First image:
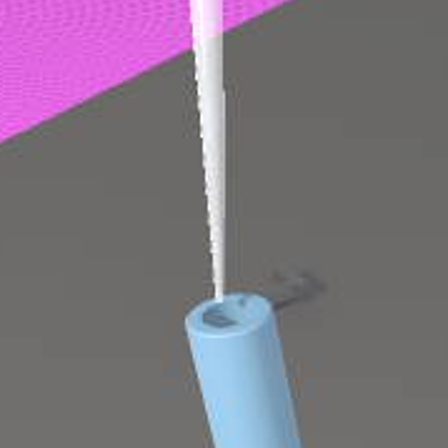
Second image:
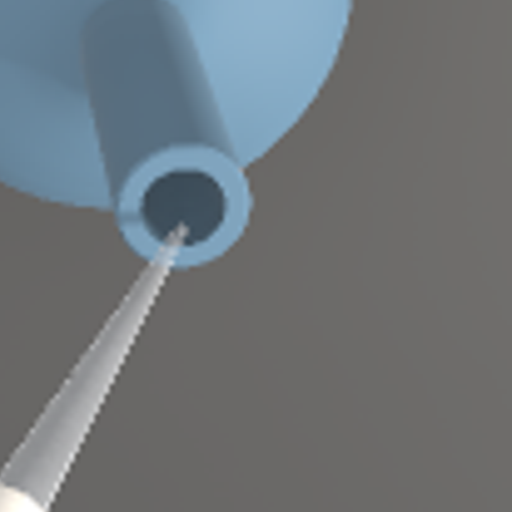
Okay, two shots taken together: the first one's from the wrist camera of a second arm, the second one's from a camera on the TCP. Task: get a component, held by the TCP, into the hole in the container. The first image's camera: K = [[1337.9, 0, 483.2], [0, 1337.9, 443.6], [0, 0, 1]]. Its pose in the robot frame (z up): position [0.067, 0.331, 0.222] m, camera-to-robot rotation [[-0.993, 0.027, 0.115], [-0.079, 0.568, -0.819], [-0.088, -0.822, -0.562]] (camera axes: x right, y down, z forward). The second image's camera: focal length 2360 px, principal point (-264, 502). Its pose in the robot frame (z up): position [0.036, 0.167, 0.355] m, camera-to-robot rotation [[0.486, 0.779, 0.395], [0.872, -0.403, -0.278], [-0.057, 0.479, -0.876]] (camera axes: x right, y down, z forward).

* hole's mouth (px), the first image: (228, 313)
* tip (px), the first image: (219, 302)
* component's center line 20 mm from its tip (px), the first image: (214, 171)
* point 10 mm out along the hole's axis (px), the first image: (216, 256)
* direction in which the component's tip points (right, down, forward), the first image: [0.01, 0.98, 0.19]
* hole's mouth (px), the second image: (183, 208)
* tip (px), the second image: (182, 227)
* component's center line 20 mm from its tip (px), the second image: (123, 326)
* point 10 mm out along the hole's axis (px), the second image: (193, 245)
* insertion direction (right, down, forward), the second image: [0.06, -0.48, 0.88]
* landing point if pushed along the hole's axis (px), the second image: (180, 221)
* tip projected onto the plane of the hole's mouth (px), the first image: (222, 311)

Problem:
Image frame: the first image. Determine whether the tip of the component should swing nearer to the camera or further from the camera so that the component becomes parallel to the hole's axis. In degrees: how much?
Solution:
21.6° further

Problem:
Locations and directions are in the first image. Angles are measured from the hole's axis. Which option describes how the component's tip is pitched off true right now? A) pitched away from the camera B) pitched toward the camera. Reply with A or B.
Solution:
B

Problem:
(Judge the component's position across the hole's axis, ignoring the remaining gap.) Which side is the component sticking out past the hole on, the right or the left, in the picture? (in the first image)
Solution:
left

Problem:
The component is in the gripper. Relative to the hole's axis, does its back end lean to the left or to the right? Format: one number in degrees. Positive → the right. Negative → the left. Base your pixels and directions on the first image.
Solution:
10.0
